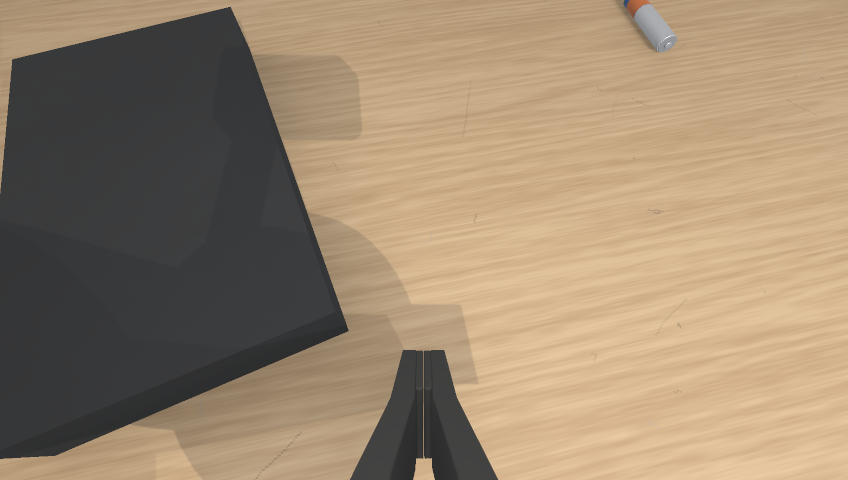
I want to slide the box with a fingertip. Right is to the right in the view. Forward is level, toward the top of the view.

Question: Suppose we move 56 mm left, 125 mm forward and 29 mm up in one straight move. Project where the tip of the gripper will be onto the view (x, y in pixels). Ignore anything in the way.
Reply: (287, 49)

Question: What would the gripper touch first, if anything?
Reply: Nothing
